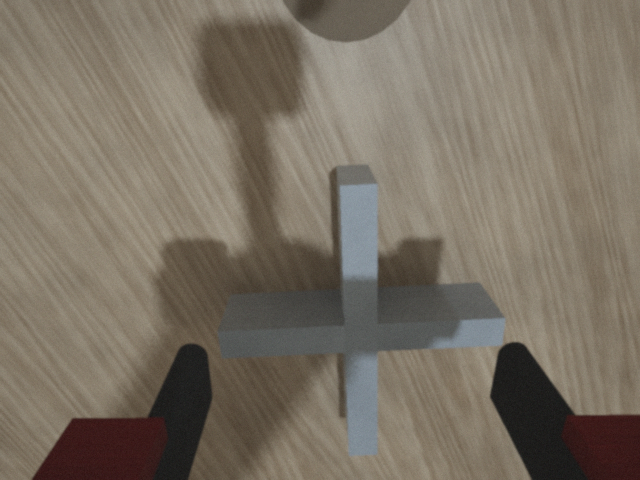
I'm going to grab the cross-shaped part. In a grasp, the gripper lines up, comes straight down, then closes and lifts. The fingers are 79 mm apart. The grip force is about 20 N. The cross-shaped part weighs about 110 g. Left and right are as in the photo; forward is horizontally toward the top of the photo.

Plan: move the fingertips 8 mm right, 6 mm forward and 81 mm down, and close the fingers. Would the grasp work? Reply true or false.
true

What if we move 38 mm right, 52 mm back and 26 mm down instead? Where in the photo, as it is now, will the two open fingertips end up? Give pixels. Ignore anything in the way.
[339, 437] and [546, 435]

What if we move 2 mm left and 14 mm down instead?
[215, 343] and [469, 342]

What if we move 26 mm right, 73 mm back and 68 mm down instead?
[308, 401] and [470, 400]

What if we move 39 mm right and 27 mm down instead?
[343, 320] and [576, 319]
